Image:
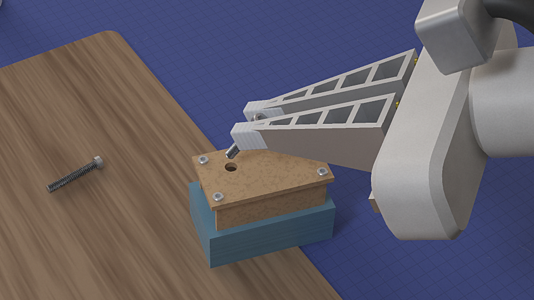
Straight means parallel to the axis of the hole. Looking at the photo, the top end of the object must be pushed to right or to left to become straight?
left
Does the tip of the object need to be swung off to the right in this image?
Yes.
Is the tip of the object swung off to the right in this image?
No.
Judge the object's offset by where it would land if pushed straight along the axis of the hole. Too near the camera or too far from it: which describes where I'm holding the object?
Too near the camera.
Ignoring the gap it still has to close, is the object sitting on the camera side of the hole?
Yes
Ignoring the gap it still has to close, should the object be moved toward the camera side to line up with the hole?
No
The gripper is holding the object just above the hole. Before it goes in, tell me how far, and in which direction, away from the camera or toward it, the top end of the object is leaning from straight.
11 degrees, toward the camera
